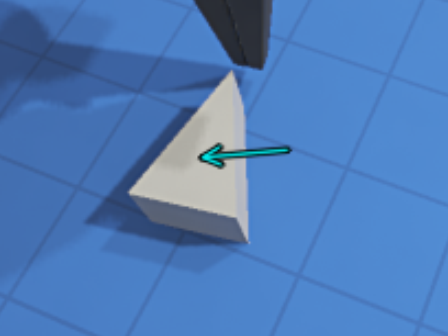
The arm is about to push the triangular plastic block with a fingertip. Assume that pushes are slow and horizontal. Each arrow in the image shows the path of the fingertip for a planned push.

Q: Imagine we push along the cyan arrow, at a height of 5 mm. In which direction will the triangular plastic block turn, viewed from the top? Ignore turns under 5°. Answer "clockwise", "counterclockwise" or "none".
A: counterclockwise
